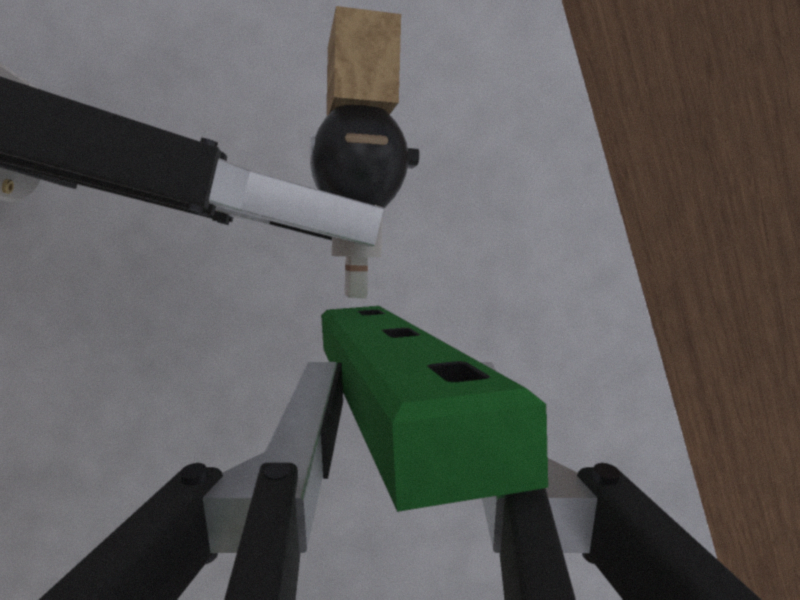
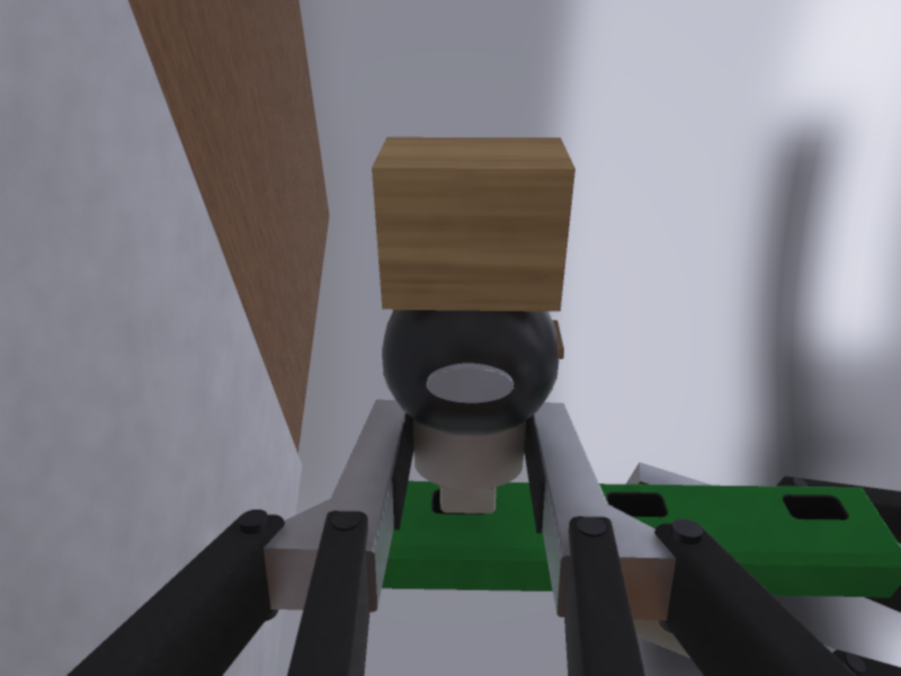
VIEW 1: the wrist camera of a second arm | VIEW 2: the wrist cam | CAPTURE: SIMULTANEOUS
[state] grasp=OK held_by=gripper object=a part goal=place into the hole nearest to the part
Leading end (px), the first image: [355, 296]
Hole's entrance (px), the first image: [370, 312]
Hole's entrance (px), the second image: [460, 501]
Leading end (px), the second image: [468, 503]
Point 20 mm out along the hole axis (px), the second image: [461, 451]
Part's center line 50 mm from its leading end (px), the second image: [470, 341]
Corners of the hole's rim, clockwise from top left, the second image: [433, 490], [487, 491], [487, 513], [432, 512]
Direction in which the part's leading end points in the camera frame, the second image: [0.00, 0.85, 0.53]
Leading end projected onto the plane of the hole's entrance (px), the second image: [467, 518]
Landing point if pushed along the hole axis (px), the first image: [356, 314]
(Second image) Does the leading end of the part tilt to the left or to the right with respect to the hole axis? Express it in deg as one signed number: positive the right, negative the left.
0
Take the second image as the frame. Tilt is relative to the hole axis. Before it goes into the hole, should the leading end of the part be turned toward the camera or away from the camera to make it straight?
away
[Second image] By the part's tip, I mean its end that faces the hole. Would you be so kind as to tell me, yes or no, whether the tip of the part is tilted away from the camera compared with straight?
No
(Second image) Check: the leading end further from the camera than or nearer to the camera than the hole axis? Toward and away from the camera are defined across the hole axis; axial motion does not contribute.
Nearer
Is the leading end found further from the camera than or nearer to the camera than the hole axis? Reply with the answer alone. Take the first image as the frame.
Nearer
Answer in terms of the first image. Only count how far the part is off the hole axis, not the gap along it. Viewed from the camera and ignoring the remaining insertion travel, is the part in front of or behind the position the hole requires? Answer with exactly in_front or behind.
in_front
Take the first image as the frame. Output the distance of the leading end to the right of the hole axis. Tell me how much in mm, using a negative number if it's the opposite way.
-5
